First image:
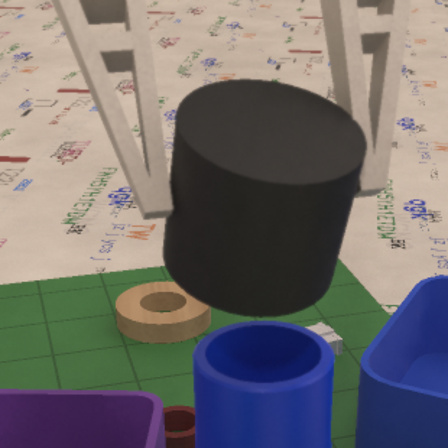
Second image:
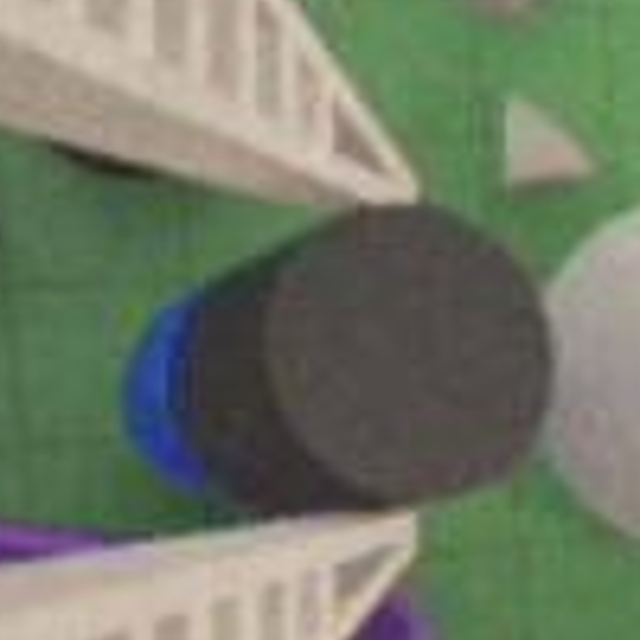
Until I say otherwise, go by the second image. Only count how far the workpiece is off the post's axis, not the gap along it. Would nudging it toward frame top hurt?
No

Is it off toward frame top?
No

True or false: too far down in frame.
True

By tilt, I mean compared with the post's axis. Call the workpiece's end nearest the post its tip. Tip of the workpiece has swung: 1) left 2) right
1

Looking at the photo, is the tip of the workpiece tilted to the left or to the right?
To the left.

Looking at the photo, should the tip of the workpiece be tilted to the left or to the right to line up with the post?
To the right.

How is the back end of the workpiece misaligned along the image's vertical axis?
Tilted up

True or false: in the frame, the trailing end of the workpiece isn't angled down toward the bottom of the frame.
True

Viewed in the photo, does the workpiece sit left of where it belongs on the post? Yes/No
No
